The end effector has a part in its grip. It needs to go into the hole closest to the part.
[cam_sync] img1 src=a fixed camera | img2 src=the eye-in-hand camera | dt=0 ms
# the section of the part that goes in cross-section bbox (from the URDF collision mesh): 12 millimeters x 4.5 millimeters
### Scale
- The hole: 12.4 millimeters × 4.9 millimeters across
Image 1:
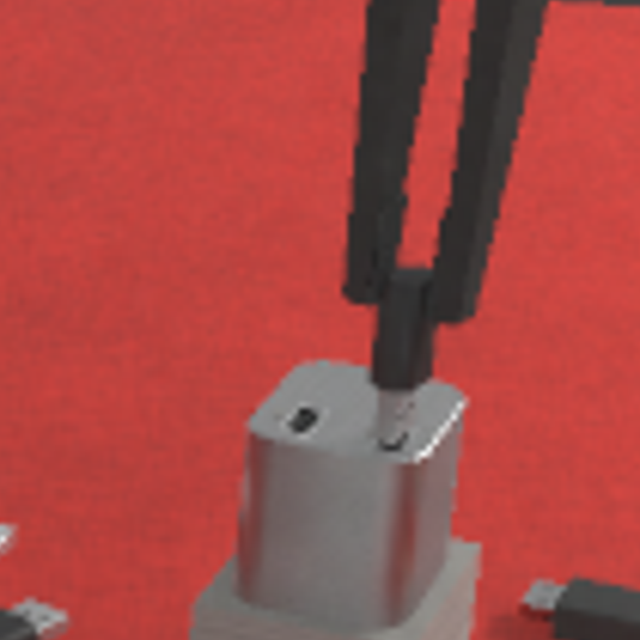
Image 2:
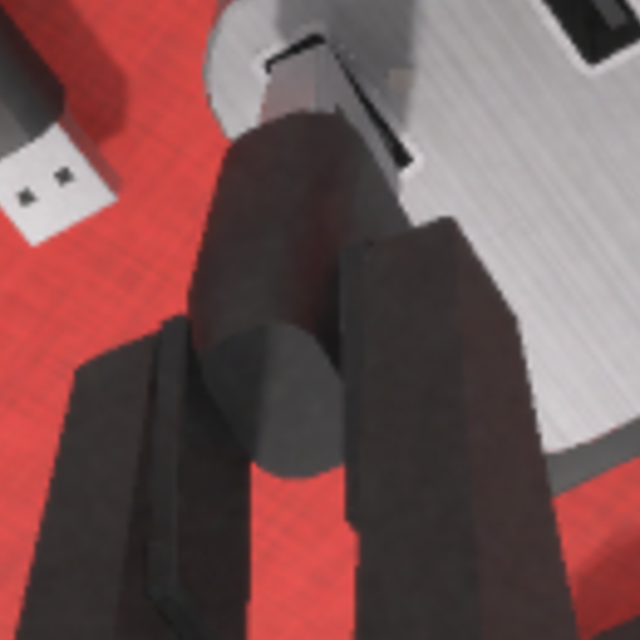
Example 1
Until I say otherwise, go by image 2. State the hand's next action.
Roll the part 7 deg anticlockwise, as seen from its back end. Then slide it straight in.
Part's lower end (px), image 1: [394, 433]
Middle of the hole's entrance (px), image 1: [393, 438]
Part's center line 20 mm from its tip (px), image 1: [404, 343]
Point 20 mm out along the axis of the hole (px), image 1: [403, 347]
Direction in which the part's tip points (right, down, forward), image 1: [-0.13, 0.95, 0.29]
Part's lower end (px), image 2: [337, 121]
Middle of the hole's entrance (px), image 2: [338, 112]
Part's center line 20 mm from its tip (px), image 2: [309, 270]
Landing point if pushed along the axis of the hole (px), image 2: [338, 113]
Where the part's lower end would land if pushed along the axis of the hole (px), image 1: [393, 438]
